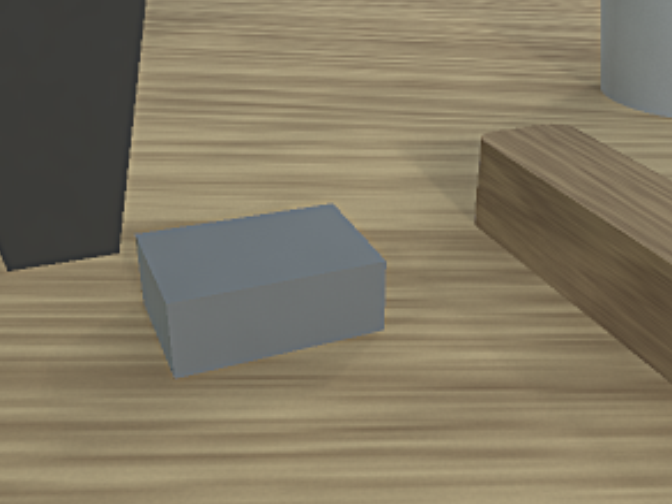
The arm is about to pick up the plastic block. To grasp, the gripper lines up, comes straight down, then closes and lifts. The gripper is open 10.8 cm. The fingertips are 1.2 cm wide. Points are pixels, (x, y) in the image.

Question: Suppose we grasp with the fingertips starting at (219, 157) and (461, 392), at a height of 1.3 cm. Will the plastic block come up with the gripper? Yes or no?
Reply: Yes
